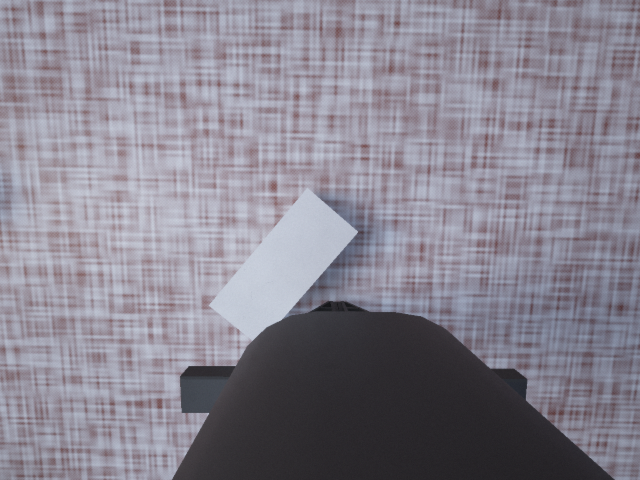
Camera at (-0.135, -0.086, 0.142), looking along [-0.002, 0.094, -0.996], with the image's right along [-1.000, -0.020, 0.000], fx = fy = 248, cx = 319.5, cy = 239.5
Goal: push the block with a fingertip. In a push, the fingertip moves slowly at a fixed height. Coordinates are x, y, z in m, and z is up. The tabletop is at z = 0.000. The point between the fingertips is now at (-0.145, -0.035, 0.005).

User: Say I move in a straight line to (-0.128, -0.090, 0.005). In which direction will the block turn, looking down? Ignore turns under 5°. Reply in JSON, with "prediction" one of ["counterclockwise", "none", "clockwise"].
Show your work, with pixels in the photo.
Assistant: The push goes from (336, 307) to (306, 209).
In the photo, it goes mostly up.
The center of mass is at (284, 265).
The push's line passes right of the center of mass.
Pushing up, right of the center of mass, turns it counterclockwise.
Answer: {"prediction": "counterclockwise"}
